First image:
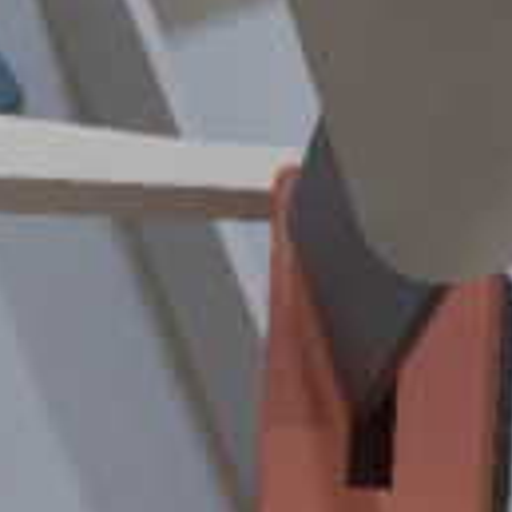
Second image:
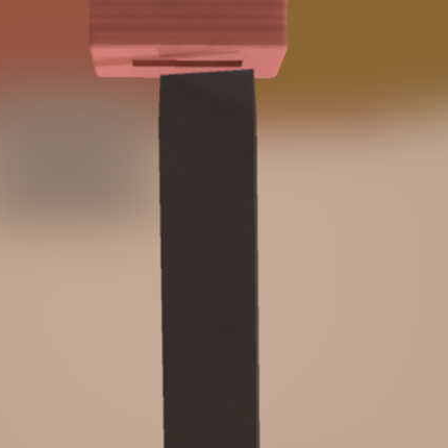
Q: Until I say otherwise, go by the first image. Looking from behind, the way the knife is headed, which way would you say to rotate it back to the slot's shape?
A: Clockwise.
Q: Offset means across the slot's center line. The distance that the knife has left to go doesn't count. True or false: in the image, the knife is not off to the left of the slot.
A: False
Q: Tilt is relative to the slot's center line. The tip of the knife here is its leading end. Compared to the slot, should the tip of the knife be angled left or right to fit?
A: Right.
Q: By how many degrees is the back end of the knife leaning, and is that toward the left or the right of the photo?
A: 9°, toward the right.
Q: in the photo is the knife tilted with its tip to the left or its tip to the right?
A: left
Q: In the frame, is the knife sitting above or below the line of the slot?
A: Above
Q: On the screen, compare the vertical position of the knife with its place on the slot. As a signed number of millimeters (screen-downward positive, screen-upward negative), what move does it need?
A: +3.2 mm
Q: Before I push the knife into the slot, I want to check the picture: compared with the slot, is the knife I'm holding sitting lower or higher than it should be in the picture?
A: higher
